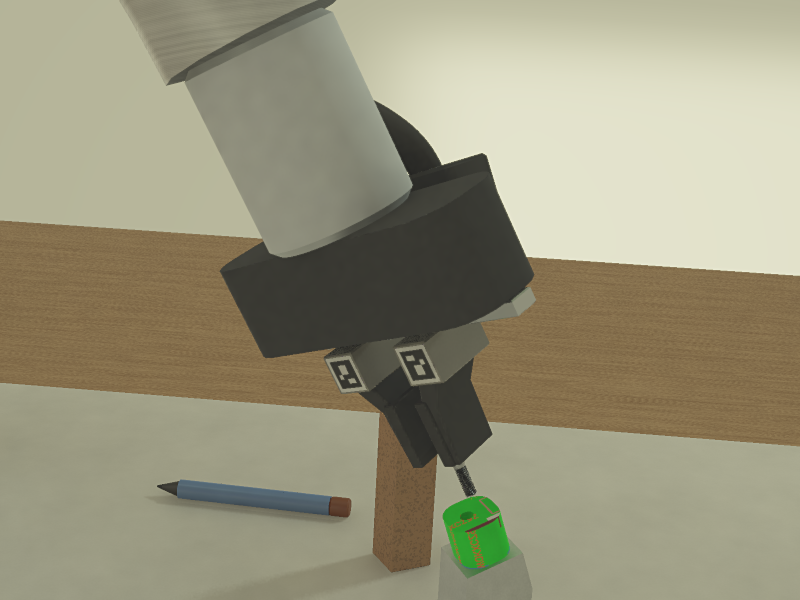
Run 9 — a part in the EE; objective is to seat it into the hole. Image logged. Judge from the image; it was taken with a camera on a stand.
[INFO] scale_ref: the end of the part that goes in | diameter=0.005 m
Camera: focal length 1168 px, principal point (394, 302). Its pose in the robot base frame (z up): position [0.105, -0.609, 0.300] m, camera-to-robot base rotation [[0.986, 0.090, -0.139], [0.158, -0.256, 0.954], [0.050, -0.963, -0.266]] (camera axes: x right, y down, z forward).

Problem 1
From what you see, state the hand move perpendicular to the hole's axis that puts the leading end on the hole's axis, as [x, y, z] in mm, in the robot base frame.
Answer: [-4.9, 3.5, -0.9]
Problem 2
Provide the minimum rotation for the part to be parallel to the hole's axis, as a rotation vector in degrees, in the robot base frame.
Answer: [12, 10, 5]
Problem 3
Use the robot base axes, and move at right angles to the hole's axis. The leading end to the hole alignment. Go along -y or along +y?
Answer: +y
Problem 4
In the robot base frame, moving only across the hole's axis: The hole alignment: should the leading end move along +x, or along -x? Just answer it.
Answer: -x
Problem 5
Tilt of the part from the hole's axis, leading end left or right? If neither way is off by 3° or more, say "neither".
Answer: right
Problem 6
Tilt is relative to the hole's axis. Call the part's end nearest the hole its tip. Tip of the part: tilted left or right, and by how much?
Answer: Right by 7°
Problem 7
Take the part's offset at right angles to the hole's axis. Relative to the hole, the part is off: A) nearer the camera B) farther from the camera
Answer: A
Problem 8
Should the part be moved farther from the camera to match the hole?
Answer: Yes
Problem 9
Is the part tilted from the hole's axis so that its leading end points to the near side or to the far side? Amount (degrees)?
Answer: 14° to the near side
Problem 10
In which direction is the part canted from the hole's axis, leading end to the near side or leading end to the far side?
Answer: near side
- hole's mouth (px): (466, 515)
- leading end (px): (471, 494)
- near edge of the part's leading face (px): (471, 496)
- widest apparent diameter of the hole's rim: 14 px
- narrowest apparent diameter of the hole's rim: 8 px
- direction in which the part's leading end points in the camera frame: [0.38, 0.92, 0.12]
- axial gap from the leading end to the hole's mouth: 11.5 mm
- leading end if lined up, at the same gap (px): (459, 491)
